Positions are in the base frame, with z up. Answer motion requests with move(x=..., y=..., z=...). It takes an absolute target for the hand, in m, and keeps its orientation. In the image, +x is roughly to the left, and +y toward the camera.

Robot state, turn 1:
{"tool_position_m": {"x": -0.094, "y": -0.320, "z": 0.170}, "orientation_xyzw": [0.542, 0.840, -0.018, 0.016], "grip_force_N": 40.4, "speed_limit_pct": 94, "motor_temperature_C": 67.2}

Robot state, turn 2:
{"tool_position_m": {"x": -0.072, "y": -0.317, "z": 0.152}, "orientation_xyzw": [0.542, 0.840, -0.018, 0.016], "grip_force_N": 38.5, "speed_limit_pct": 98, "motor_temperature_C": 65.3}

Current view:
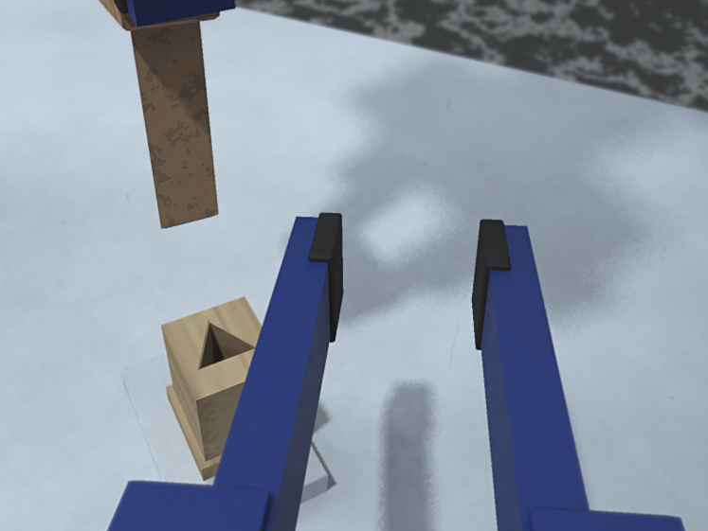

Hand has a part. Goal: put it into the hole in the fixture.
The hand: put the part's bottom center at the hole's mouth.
move(x=-0.080, y=-0.305, z=0.112)
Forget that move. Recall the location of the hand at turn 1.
{"x": -0.094, "y": -0.320, "z": 0.170}
